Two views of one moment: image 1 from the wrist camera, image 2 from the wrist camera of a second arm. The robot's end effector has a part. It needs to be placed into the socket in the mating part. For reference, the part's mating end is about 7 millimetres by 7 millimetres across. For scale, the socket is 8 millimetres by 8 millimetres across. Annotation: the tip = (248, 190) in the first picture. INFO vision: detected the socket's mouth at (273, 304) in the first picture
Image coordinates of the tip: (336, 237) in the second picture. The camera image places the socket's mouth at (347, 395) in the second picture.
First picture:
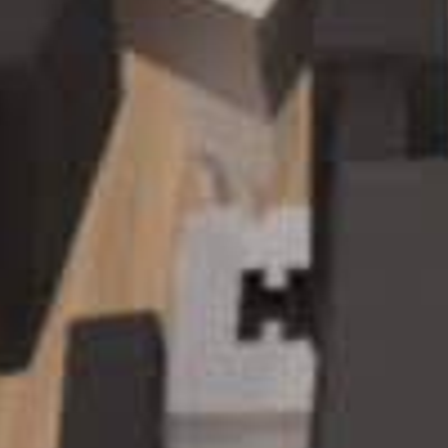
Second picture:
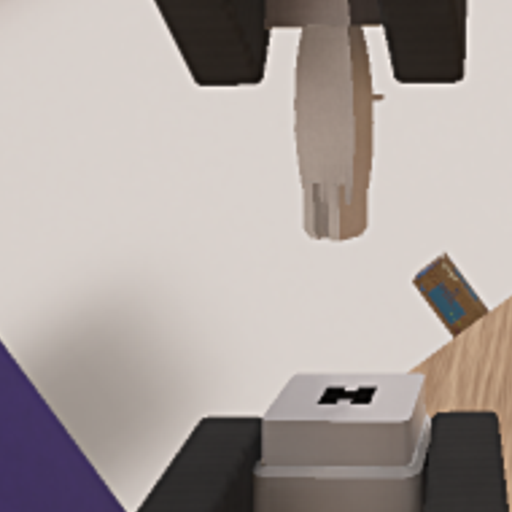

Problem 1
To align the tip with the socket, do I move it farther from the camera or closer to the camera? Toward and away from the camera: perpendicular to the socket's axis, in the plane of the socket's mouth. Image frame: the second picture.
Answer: closer

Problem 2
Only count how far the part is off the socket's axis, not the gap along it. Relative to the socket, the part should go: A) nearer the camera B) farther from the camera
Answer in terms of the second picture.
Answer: A

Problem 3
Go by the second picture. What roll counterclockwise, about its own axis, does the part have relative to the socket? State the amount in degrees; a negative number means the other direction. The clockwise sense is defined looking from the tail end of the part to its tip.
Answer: -29

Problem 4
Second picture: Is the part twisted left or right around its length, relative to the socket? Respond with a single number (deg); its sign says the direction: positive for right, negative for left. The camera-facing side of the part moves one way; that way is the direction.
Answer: -29

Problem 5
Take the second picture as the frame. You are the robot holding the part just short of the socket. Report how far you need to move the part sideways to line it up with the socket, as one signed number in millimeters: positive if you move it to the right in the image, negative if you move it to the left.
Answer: +1 mm

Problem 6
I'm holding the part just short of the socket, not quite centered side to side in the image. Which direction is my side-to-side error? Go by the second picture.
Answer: Leftward.
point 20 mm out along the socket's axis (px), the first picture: (264, 214)
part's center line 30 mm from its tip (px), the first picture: (228, 26)
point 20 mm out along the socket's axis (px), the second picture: (345, 265)
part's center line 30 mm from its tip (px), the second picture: (332, 41)
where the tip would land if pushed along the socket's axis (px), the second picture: (339, 394)
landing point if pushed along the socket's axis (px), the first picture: (260, 299)

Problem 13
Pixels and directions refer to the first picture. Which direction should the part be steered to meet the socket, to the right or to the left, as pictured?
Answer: It should be steered to the right.

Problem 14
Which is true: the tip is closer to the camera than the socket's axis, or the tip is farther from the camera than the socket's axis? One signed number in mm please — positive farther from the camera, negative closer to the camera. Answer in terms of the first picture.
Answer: +1
